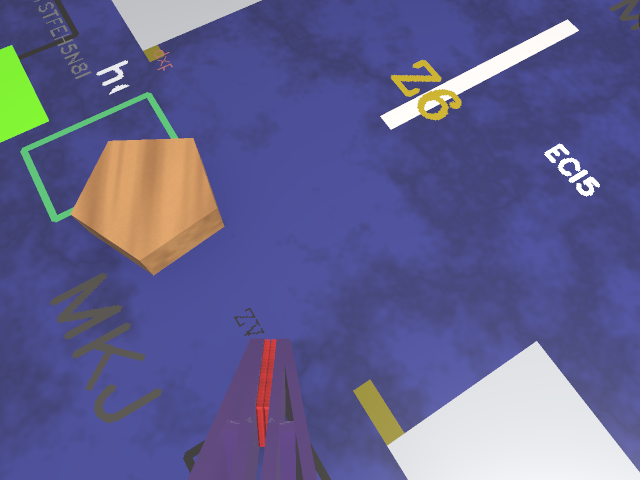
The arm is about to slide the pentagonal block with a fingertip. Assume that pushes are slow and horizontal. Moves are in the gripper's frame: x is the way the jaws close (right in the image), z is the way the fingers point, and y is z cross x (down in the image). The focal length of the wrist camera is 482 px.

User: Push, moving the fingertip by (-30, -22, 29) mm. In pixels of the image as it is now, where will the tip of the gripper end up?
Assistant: (172, 225)

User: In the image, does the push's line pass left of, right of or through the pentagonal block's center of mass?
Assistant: Through it

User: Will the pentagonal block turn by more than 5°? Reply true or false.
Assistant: false
